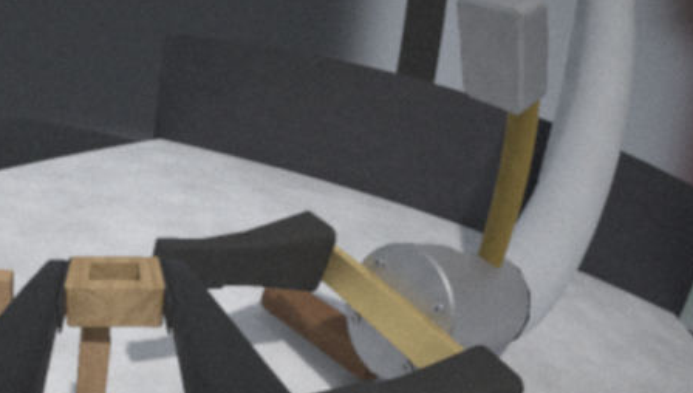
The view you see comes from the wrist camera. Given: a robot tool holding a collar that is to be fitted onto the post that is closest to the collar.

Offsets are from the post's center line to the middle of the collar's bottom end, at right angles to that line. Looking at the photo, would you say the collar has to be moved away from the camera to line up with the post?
No
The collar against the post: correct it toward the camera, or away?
toward the camera
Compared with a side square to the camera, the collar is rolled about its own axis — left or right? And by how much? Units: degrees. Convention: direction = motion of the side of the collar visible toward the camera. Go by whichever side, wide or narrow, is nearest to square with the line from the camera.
0.0°
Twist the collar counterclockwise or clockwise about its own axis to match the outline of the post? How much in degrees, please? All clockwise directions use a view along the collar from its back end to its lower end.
counterclockwise, 2.2°
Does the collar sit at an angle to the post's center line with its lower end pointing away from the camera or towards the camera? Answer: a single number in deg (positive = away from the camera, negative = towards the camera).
-4.6
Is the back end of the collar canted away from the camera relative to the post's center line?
yes
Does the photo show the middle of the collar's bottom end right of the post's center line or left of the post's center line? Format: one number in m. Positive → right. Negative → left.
0.004
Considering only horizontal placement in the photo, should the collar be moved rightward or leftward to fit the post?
It should be moved leftward.
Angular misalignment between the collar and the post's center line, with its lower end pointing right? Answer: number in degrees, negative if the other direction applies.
5.2
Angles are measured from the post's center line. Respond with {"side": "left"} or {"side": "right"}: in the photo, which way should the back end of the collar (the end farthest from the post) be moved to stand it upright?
{"side": "right"}
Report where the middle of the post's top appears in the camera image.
(96, 332)
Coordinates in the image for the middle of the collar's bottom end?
(114, 307)
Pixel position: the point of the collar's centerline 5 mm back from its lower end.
(114, 288)
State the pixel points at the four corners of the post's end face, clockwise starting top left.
(83, 325), (108, 326), (109, 340), (82, 339)
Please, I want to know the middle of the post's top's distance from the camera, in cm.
12.2 cm
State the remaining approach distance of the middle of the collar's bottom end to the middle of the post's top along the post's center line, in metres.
0.005 m
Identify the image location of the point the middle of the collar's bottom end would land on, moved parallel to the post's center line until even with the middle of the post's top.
(112, 326)
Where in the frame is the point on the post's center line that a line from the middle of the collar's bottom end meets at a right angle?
(97, 314)
